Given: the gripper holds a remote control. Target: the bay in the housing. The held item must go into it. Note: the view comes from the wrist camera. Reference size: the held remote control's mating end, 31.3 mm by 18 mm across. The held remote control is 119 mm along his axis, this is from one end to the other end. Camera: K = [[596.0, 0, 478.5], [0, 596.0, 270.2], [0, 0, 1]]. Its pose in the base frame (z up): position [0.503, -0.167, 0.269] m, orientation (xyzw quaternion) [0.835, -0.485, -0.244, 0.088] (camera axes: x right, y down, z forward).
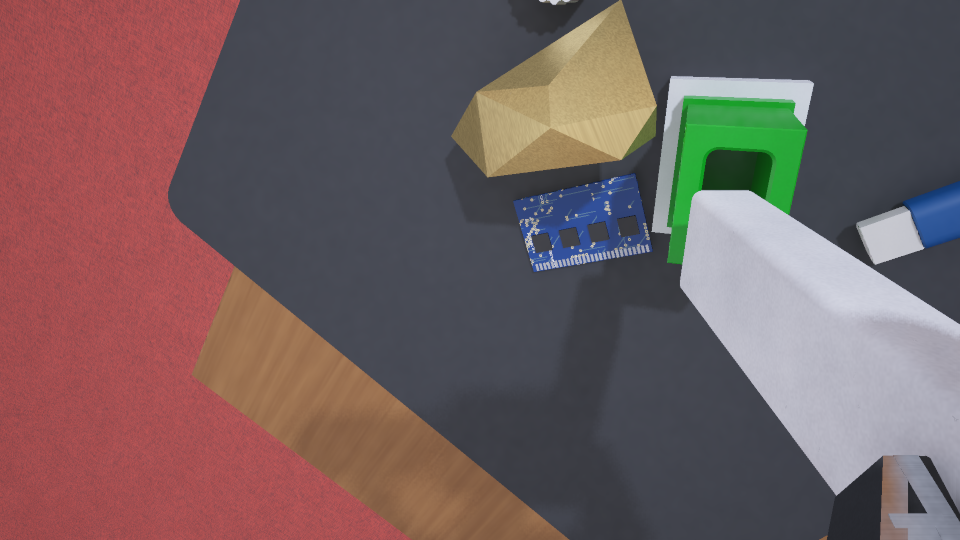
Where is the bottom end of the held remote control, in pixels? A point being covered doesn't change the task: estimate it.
[715, 241]
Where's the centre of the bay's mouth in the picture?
[732, 201]
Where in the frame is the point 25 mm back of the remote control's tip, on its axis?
[751, 275]
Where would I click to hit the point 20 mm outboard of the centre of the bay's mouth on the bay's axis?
[735, 220]
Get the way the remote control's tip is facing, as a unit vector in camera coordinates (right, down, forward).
[0.00, -0.39, 0.92]
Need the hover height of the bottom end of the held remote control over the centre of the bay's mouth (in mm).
27.1
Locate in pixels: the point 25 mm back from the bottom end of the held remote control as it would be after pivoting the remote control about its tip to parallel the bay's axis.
[717, 274]
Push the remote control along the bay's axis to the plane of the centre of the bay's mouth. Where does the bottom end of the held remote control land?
[713, 213]
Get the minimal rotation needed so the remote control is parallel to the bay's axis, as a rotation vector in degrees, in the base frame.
[-16, -9, 0]
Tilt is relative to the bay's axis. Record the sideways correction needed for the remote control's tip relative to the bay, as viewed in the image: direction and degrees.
Right, 18°
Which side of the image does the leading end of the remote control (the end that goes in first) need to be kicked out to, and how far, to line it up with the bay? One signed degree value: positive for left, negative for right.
-18°
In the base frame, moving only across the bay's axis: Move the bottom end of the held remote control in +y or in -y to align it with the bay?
-y
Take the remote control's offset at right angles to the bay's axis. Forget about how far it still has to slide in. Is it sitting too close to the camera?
No
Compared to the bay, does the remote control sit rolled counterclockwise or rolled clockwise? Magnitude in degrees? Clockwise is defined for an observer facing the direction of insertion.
0°
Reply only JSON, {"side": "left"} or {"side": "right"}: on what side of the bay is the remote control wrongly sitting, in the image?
{"side": "left"}
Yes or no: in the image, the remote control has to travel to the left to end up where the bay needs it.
No
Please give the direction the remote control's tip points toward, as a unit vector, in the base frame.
[-0.15, 0.28, -0.95]
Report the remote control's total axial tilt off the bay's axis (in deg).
19
